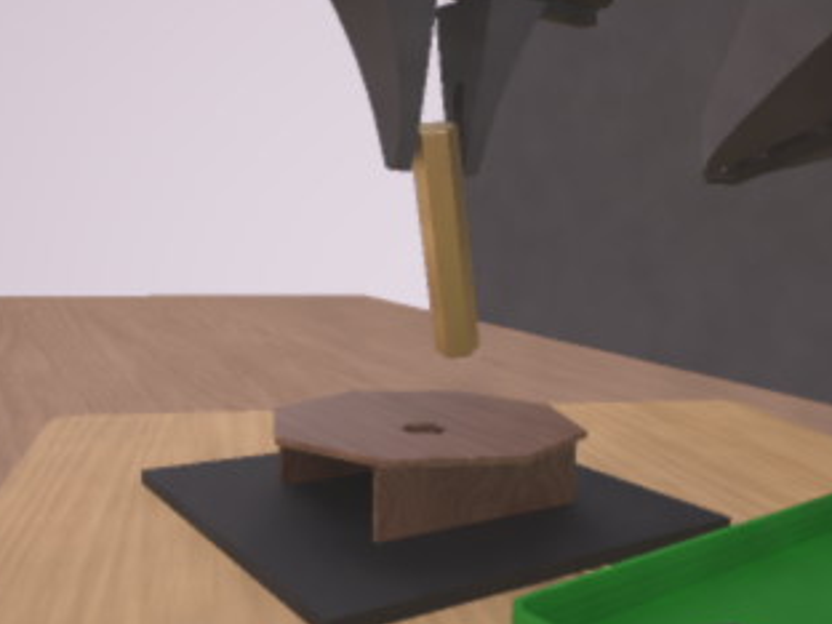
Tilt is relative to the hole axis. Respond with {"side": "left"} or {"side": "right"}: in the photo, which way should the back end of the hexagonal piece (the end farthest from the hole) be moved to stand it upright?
{"side": "right"}

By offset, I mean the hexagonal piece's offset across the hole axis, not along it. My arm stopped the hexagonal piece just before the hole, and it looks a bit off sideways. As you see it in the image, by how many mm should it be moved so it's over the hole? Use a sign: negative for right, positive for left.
+11.3 mm

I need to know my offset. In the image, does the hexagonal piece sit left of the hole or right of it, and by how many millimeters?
Right of it, 11.3 mm

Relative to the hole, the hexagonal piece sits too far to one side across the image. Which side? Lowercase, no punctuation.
right

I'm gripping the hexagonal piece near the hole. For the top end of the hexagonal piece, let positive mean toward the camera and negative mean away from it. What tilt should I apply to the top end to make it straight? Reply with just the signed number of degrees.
-19.3

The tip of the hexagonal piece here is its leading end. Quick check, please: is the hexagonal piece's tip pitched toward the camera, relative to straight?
No
